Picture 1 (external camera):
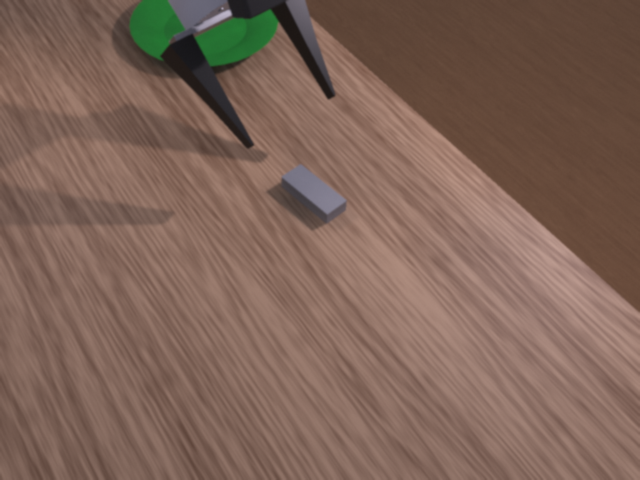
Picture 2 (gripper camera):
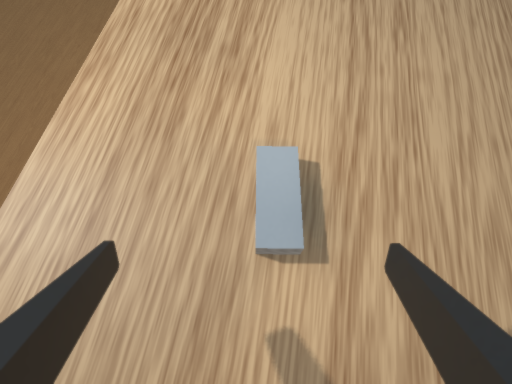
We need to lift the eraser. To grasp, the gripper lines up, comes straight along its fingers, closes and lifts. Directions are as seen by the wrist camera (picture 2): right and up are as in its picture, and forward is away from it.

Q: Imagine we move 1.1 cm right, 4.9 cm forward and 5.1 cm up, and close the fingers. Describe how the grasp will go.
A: The fingers miss it, and close on air.

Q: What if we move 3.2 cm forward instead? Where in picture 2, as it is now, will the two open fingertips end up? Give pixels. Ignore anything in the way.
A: (150, 238) and (355, 240)

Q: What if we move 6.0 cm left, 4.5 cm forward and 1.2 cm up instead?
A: (39, 209) and (227, 211)

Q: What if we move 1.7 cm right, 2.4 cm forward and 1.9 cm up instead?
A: (182, 197) and (401, 199)

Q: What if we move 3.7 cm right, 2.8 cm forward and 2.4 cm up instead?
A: (230, 185) and (443, 188)

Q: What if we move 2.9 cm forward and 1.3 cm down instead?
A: (147, 268) and (358, 270)

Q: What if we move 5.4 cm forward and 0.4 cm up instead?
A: (164, 224) and (342, 226)

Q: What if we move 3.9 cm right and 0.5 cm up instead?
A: (228, 237) and (497, 240)
